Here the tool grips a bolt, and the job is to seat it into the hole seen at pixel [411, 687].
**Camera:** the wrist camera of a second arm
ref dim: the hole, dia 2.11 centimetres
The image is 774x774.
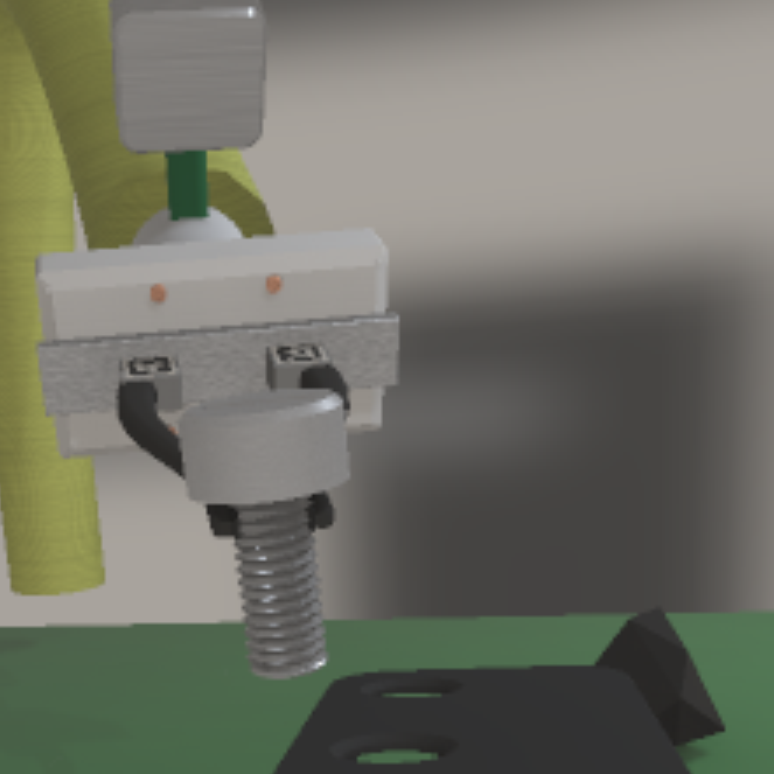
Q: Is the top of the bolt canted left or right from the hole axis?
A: Left
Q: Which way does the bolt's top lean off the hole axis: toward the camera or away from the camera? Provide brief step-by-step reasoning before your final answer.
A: If it were straight, the bolt would be seen about 81° from end-on
It's seen about 70° from end-on
Its top leans 81 - 70 = 11° toward the camera, so its tip points away from the camera
Final answer: Toward
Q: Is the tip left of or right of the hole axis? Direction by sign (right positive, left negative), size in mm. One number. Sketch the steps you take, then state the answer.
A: Tip at [288, 665], hole at [411, 687]
Gap along the axis ≈ 6.3 mm
Pushed straight in, it lands at [289, 690]
Its miss has a component of 121.6 px left
Scale that way ≈ 4.08 px/mm
Offset = 121.6 / 4.08 = 29.8 mm
Final answer: -29.8
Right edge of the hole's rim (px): [455, 685]
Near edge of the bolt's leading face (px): [287, 678]
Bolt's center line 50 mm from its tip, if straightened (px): [277, 458]
